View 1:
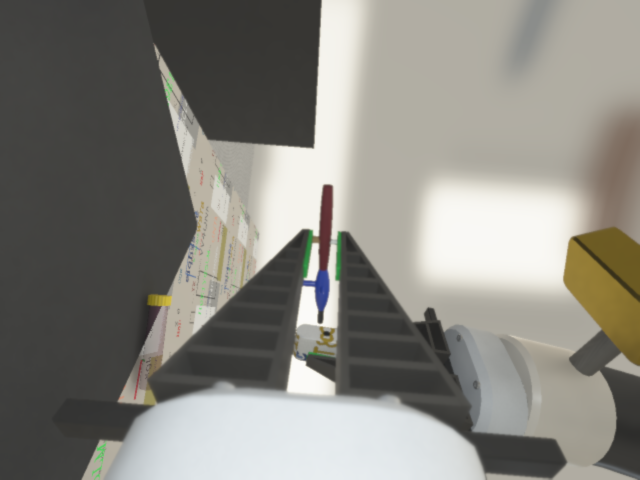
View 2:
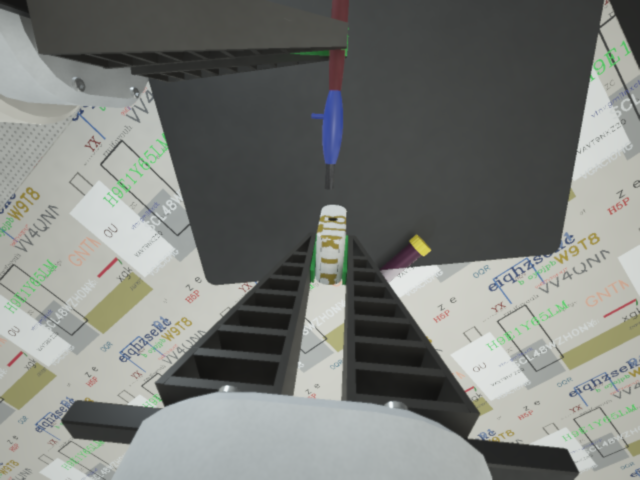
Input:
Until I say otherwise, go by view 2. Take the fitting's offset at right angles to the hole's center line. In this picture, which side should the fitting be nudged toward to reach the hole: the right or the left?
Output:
It should be nudged toward the right.

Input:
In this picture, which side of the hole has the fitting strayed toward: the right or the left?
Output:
It has strayed toward the left.

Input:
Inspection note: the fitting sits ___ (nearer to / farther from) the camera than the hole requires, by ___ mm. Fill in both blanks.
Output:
Farther from, 6 mm

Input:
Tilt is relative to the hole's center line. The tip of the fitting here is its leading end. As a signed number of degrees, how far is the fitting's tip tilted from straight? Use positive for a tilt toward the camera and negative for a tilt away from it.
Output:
+7°
